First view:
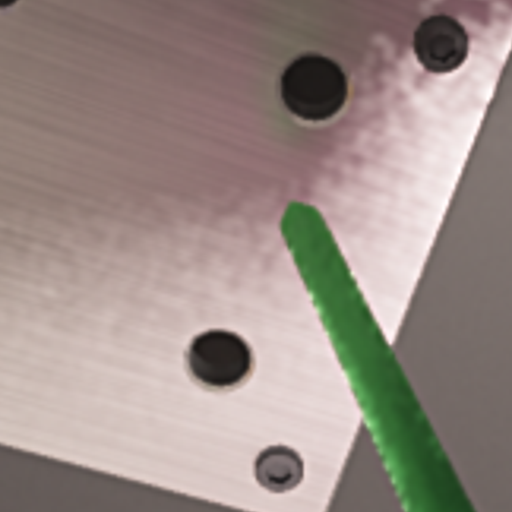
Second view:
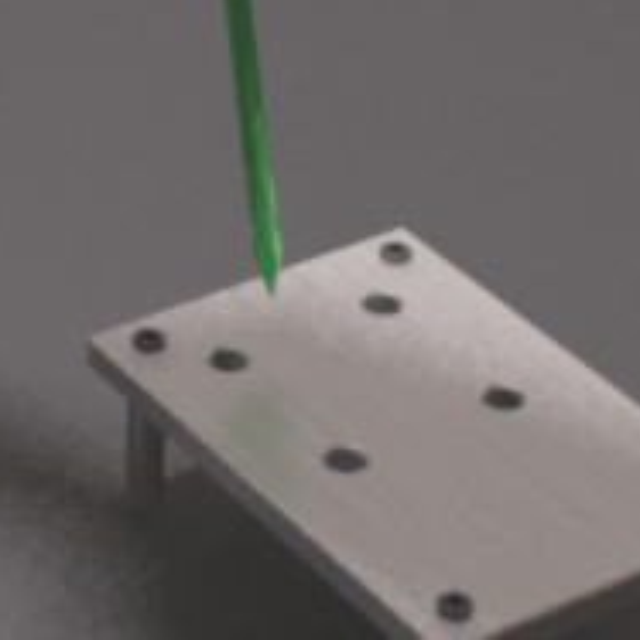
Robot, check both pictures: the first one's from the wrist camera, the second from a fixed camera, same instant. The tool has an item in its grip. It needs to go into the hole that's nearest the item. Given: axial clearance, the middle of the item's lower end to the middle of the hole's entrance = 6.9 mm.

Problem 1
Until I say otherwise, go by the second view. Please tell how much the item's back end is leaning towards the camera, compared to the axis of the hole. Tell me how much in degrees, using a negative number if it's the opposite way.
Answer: -2.6

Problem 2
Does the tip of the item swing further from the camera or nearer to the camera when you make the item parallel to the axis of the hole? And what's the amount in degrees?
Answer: further, 2.6 deg

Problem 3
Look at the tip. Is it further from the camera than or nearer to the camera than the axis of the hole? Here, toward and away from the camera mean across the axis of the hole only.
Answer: further

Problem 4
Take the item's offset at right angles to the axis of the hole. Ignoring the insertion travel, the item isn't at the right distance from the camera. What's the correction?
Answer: Bring it closer to the camera.

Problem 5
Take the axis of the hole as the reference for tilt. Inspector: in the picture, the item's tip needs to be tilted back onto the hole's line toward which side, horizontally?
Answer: Left
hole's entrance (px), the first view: (314, 90)
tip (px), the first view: (291, 203)
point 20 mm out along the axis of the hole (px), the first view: (321, 185)
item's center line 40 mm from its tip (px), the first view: (407, 443)
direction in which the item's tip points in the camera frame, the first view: [-0.28, -0.49, 0.83]
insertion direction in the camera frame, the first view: [-0.13, -0.54, 0.83]
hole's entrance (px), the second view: (228, 358)
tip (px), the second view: (272, 295)
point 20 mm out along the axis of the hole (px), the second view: (234, 221)
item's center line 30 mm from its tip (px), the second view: (247, 81)
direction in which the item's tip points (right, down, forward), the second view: [0.13, 0.92, 0.38]
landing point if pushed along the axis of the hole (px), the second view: (269, 341)
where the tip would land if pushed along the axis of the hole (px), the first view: (290, 170)

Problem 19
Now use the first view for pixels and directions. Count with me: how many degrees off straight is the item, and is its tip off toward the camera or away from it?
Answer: 2.2 degrees, away from the camera.

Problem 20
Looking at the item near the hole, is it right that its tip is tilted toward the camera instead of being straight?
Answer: No
